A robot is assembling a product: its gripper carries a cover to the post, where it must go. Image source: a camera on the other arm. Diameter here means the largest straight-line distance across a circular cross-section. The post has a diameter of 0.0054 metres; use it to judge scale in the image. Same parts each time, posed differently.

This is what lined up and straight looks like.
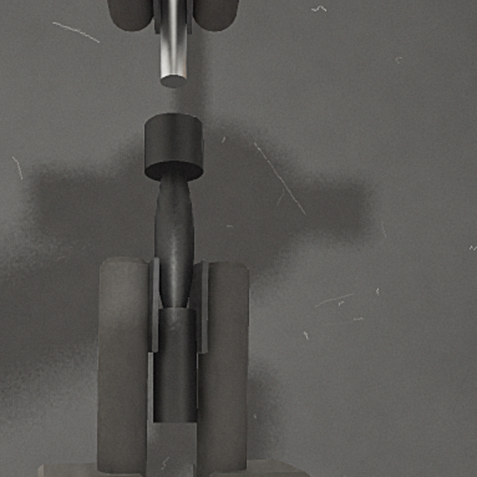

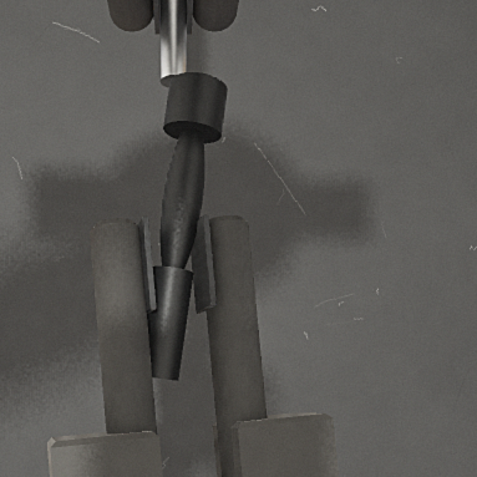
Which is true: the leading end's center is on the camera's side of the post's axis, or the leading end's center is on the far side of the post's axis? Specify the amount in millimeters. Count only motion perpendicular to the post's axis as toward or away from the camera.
0.4 mm to the camera's side
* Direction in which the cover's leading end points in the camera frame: [0.14, -0.99, 0.02]

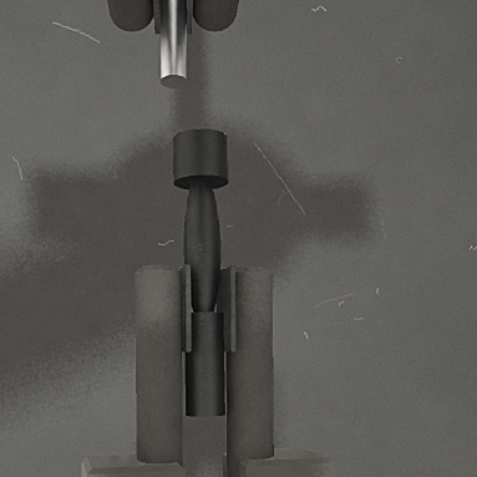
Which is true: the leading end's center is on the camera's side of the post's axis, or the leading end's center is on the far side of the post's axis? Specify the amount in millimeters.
9.0 mm to the far side
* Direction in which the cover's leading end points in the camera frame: [-0.02, -1.00, 0.01]

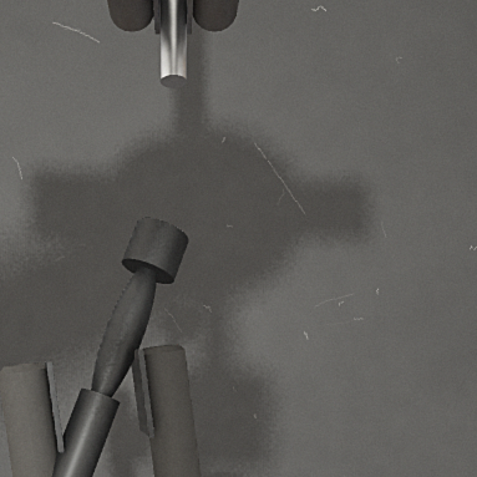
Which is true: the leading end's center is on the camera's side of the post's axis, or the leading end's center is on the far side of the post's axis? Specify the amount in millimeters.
10.4 mm to the far side
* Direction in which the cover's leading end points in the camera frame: [0.33, -0.92, 0.19]

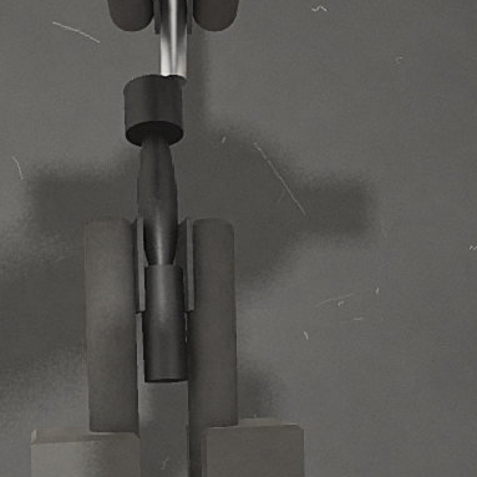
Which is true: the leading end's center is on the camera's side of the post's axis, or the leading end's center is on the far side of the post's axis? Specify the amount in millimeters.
0.9 mm to the far side
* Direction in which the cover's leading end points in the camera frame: [-0.05, -0.99, 0.13]

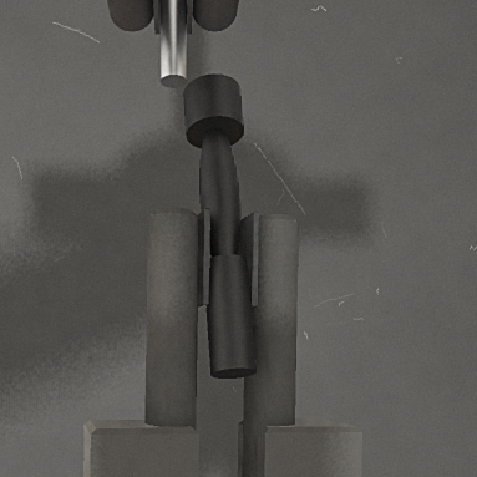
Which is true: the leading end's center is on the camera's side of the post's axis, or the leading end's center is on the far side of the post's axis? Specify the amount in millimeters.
2.4 mm to the far side
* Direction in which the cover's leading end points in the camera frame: [-0.06, -0.97, 0.24]

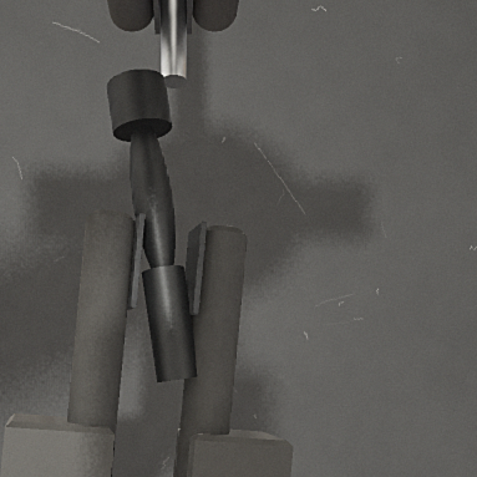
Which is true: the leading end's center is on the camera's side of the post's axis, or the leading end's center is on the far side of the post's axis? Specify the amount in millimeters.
2.1 mm to the camera's side
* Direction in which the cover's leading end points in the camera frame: [-0.14, -0.99, 0.03]

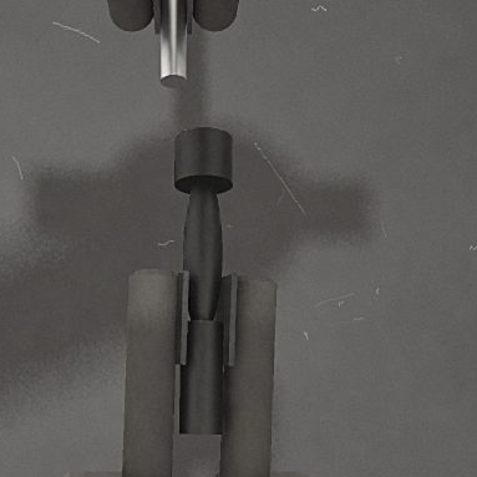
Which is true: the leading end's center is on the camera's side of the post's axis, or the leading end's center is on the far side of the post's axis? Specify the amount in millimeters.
1.5 mm to the far side
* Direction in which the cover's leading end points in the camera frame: [0.01, -1.00, 0.09]
